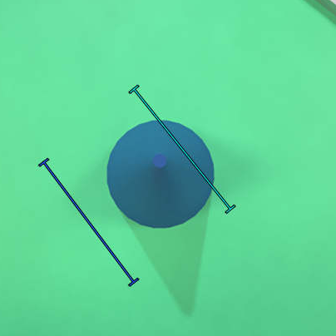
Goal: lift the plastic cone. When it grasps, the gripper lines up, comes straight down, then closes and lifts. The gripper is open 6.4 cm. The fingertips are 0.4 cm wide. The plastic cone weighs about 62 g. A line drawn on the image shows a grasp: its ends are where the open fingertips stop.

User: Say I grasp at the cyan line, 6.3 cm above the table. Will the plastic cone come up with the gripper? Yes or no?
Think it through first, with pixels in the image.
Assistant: Open fingertips: [134, 89] and [230, 209]
Way in: clear.
Between the pads: nothing. They close 0.3 cm to the side of it.
Answer: No
